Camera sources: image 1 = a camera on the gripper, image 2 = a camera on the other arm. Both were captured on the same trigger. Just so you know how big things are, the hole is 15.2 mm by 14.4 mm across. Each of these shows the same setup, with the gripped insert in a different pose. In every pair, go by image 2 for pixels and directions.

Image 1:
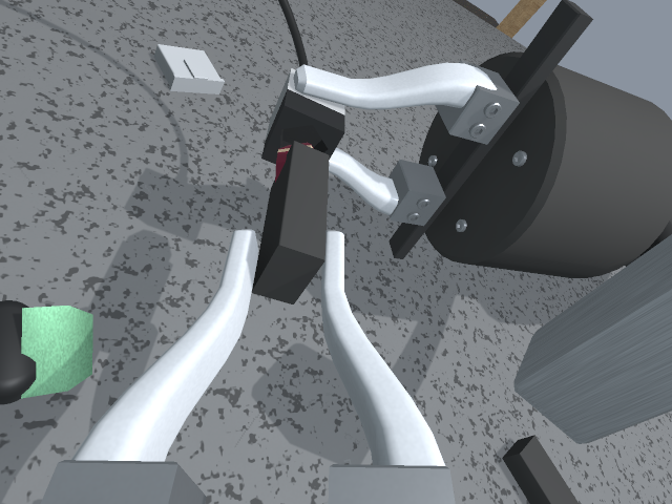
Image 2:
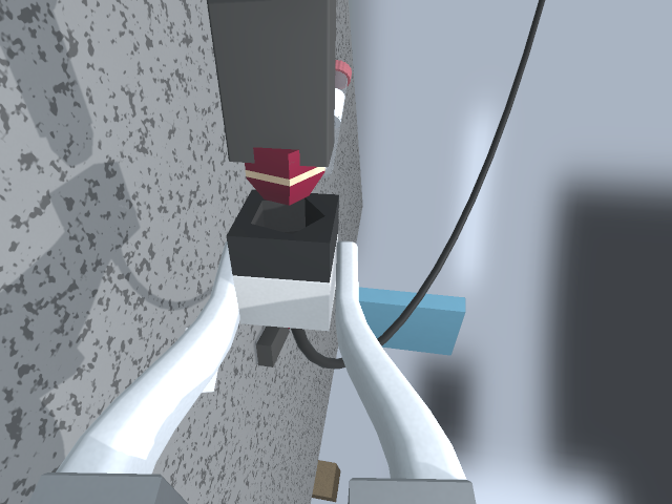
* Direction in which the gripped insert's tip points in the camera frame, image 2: [-0.02, 0.81, 0.58]
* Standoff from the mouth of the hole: 4.6 mm

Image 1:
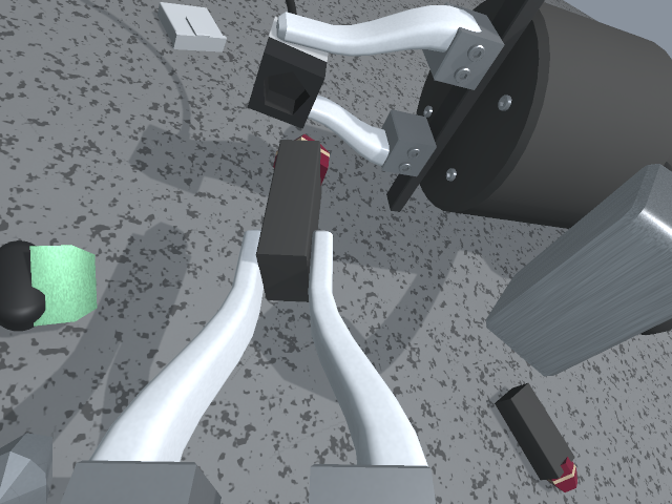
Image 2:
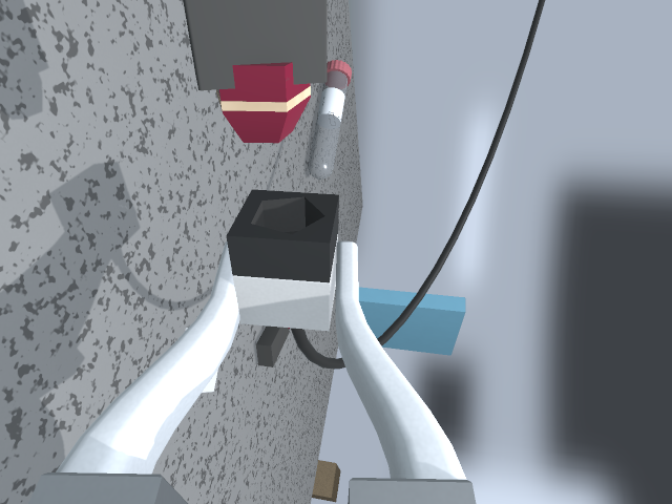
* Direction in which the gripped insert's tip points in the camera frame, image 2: [-0.02, 0.81, 0.59]
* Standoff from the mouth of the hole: 20.4 mm

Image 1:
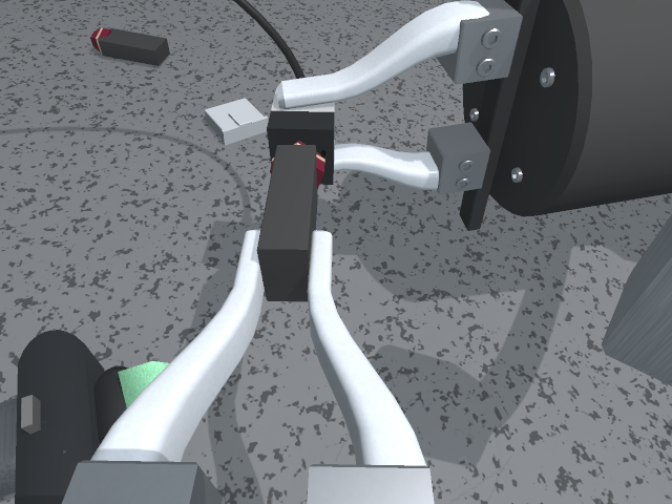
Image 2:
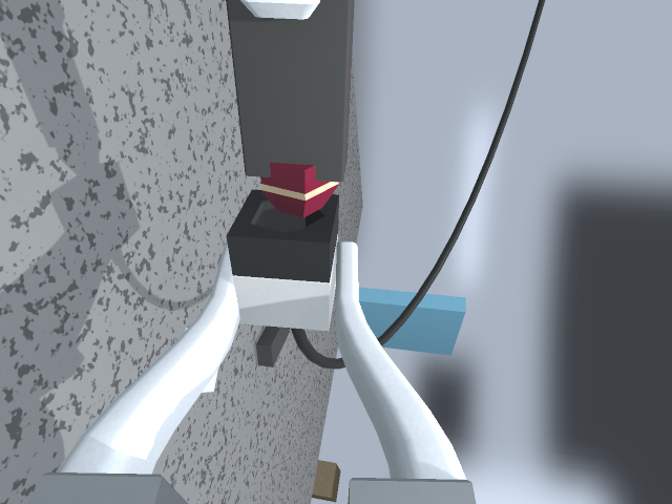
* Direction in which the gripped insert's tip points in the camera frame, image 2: [-0.03, 0.80, 0.59]
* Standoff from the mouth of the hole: 1.9 mm

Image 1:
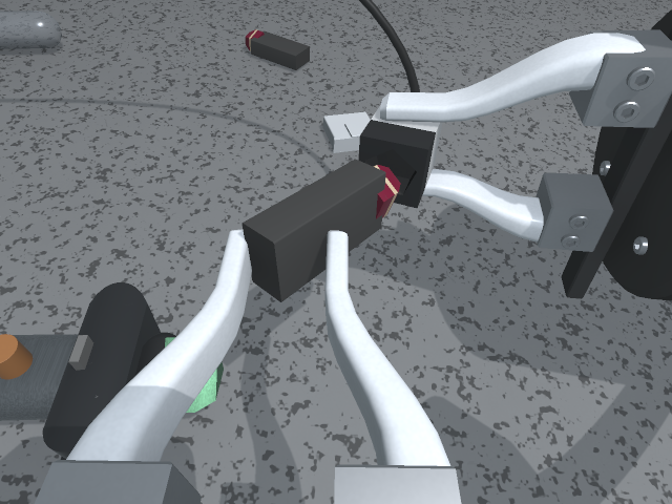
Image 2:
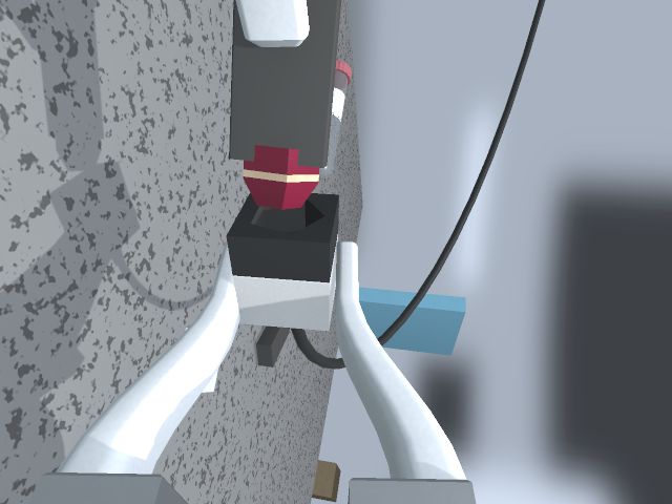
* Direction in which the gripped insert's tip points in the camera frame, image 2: [-0.09, 0.96, 0.26]
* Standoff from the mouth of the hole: 1.8 mm

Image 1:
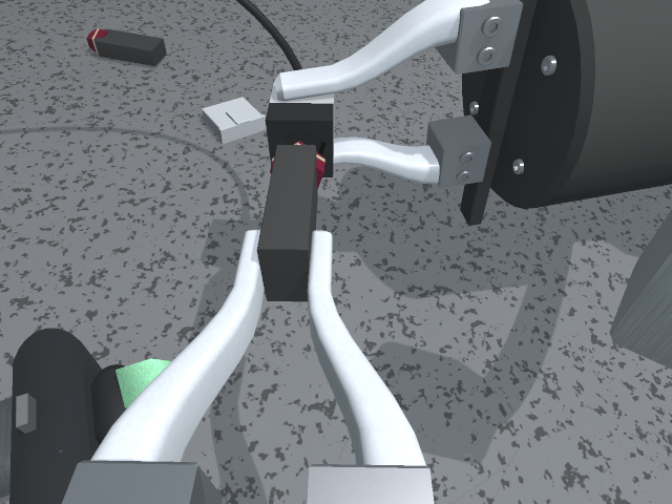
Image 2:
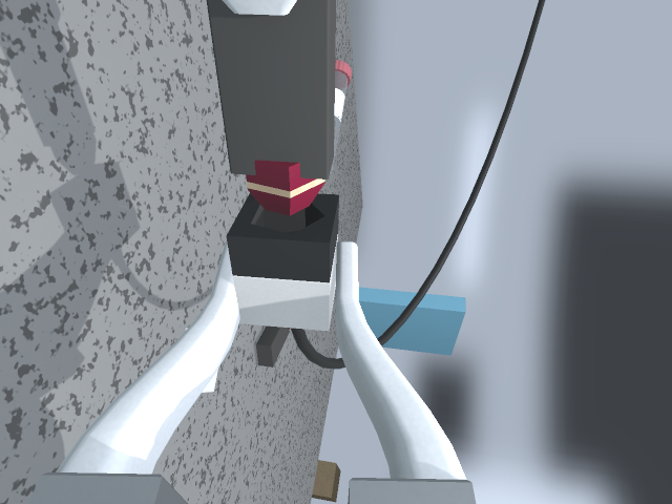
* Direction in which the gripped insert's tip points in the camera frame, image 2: [-0.02, 0.81, 0.59]
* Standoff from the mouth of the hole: 2.2 mm

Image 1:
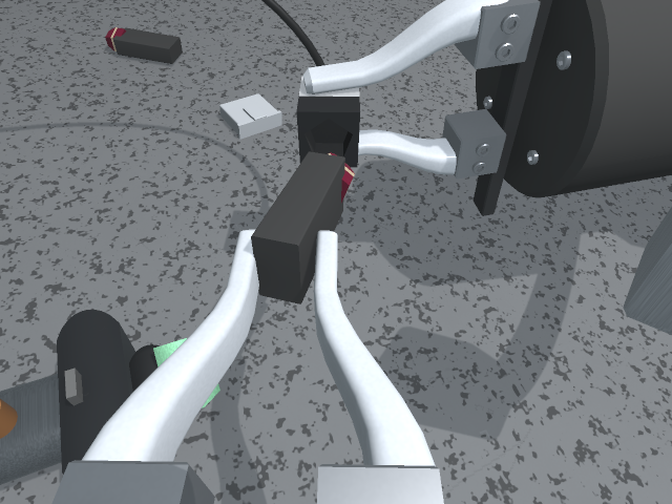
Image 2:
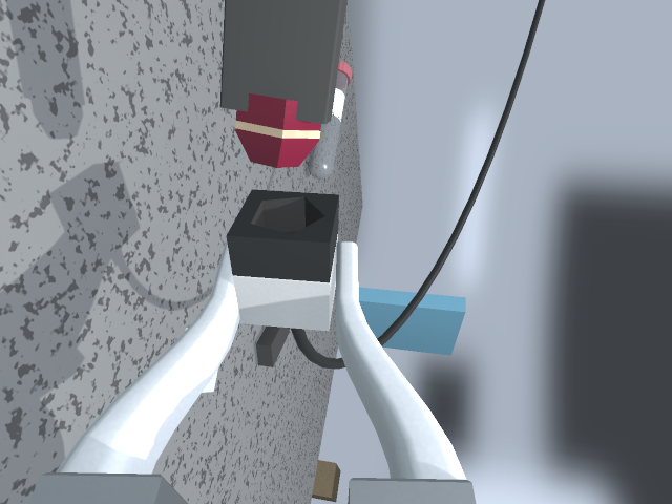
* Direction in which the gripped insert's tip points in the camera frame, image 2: [-0.15, 0.92, 0.37]
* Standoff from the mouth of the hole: 12.2 mm
